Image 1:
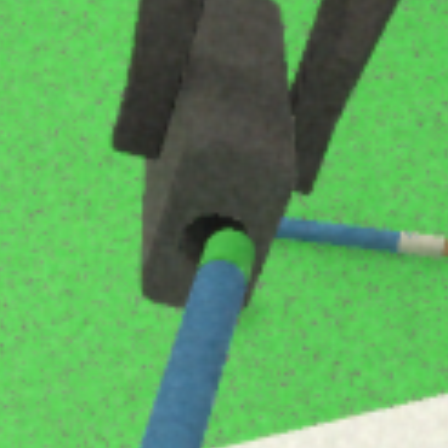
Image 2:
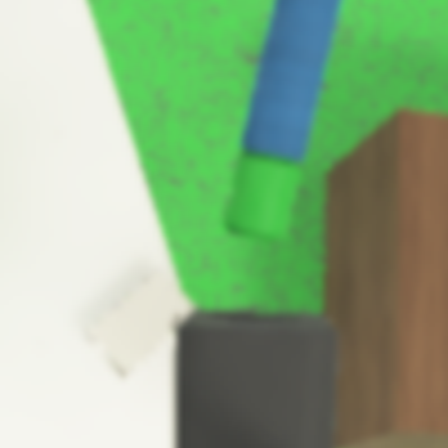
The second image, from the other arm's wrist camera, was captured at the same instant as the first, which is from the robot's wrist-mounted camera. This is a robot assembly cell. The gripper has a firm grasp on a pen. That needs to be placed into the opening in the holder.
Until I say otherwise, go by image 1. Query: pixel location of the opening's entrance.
x=214, y=243
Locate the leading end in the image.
x=231, y=249
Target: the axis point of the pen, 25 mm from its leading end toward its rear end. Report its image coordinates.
x=206, y=329
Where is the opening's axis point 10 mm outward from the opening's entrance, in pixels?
x=215, y=276
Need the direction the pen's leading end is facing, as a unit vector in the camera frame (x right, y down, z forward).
[0.25, -0.63, 0.73]
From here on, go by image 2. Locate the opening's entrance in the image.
x=254, y=317
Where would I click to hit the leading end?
x=251, y=237
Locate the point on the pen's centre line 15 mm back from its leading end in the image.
x=278, y=123
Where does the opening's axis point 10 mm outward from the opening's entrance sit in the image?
x=257, y=242
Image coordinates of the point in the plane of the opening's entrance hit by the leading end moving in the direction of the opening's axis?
x=249, y=320
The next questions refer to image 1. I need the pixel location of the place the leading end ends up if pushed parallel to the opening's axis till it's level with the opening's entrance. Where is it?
x=229, y=213
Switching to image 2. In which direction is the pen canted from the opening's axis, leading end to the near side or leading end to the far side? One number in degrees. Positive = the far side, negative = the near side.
1
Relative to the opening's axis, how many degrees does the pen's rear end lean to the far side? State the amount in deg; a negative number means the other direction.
-1
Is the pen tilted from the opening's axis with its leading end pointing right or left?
Left
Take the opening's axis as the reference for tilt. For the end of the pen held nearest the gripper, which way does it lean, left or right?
right
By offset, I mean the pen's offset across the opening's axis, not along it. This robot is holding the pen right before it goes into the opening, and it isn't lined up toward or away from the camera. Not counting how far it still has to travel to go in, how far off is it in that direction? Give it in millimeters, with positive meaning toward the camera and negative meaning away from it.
+6 mm
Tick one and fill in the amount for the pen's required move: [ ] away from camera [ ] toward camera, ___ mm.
Away from camera, 6 mm
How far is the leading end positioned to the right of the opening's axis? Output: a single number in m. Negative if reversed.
-0.001
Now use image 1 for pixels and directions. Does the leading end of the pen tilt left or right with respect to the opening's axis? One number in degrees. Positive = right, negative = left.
10
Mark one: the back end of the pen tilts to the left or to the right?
left
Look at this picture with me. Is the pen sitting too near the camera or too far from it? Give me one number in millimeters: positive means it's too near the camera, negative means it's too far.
+6 mm
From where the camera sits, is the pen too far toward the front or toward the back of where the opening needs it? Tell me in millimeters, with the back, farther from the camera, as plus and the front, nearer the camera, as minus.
-6 mm
